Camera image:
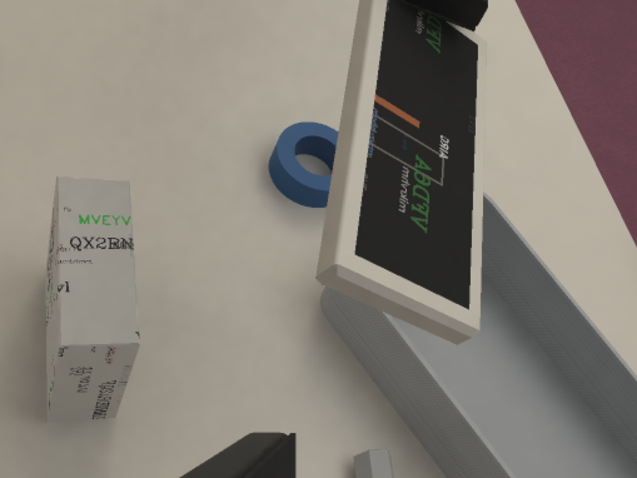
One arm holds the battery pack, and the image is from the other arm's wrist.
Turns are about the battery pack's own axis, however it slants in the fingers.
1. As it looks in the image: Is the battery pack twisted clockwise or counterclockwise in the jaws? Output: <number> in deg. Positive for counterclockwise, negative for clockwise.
-16
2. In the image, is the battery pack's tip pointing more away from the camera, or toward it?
toward
